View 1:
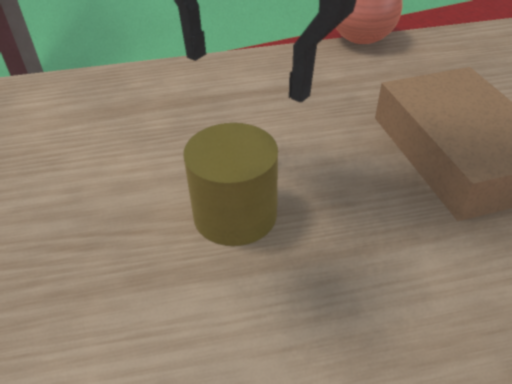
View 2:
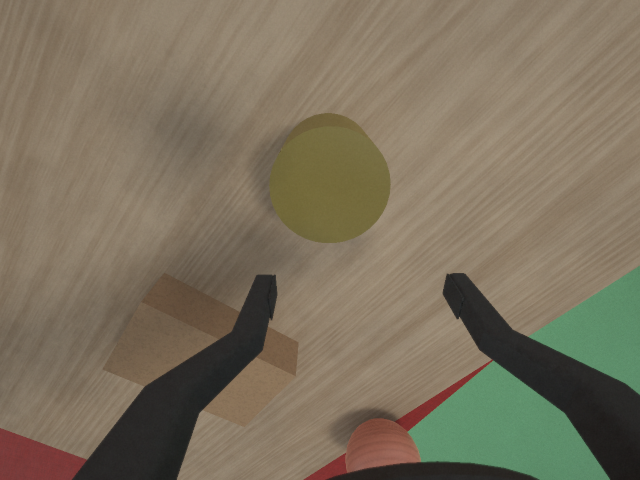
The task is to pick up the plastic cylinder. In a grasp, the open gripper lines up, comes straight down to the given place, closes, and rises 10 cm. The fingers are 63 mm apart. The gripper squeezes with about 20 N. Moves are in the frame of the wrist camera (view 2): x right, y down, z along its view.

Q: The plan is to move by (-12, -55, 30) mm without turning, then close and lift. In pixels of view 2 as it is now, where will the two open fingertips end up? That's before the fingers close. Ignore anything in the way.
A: (260, 158) and (393, 157)

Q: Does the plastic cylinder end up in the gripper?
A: Yes.
